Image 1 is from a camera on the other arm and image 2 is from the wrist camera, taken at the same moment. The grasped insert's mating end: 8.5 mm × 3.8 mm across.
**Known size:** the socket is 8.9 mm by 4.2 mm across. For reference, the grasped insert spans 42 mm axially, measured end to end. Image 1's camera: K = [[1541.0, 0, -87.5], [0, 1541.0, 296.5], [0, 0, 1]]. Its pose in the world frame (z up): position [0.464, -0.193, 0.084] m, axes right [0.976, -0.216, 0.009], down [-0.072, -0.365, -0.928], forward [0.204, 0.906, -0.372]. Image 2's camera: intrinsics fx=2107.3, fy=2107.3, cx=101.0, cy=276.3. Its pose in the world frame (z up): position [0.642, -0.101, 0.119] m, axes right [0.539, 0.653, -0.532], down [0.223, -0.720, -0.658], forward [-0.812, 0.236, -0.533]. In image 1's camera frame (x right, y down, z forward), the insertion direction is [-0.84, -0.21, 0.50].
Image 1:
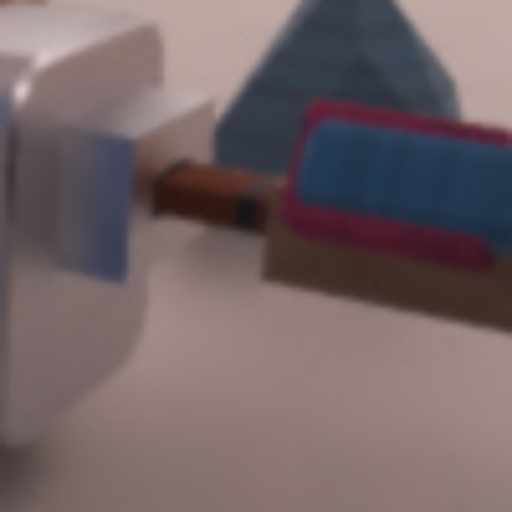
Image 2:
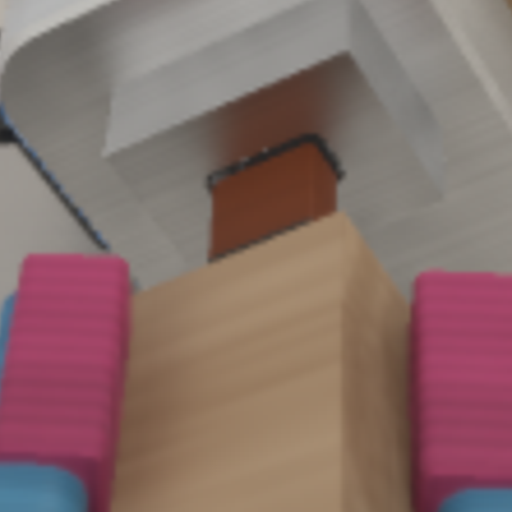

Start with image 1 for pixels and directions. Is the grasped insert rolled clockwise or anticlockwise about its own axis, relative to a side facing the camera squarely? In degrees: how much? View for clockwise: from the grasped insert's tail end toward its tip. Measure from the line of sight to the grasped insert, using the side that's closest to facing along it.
Hard to tell from this view: probably between 7° clockwise and 22° anticlockwise. A closer look or another angle would help.
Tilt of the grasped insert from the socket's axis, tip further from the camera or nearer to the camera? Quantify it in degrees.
0°
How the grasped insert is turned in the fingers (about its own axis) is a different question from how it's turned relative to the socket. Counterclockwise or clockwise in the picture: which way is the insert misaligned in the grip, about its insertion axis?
counterclockwise
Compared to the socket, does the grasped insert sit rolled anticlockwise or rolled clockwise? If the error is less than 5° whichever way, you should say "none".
none
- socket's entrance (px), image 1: [172, 187]
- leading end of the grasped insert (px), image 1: [174, 187]
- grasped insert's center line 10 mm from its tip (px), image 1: [267, 205]
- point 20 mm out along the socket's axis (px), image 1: [364, 224]
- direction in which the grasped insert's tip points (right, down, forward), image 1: [-0.84, -0.21, 0.50]
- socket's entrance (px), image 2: [274, 177]
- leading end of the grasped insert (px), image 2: [274, 179]
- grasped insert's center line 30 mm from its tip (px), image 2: [261, 487]
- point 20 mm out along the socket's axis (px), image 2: [265, 372]
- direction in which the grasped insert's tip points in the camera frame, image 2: [0.09, -0.67, 0.74]
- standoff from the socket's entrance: 0.2 mm
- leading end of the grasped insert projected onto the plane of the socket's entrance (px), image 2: [274, 177]
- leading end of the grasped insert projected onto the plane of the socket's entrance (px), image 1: [172, 187]
